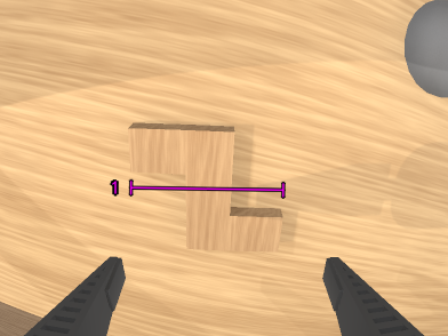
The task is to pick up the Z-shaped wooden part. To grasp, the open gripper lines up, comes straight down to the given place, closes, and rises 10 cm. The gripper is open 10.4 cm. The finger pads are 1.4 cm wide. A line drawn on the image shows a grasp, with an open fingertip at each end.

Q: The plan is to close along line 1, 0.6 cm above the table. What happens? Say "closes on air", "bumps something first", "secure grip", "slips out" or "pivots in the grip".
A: secure grip
